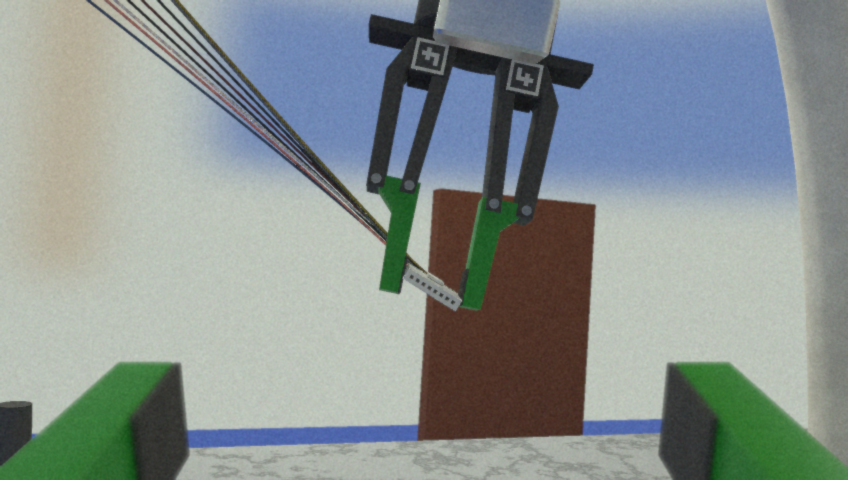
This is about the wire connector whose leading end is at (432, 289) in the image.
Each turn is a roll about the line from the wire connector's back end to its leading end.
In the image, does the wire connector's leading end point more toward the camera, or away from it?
Toward
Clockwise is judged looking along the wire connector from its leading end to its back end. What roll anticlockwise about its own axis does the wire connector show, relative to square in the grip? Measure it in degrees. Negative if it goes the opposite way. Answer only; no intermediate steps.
-20
